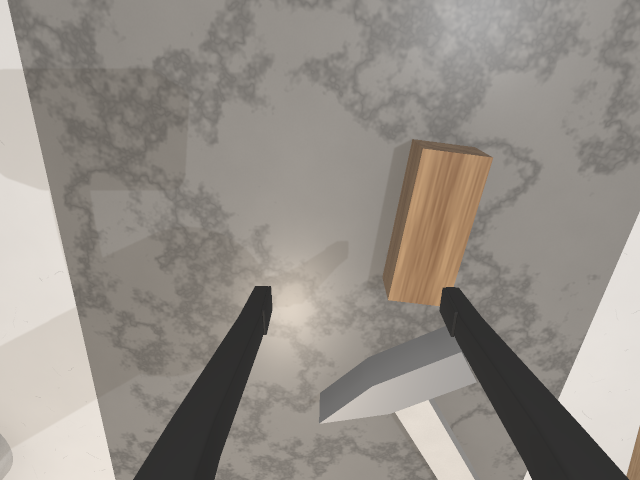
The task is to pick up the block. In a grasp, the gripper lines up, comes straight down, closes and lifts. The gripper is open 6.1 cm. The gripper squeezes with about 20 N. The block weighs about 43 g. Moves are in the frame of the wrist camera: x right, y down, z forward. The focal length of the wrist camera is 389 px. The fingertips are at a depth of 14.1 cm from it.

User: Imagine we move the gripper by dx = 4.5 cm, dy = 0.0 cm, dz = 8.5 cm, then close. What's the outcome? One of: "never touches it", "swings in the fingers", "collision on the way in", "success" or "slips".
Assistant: success
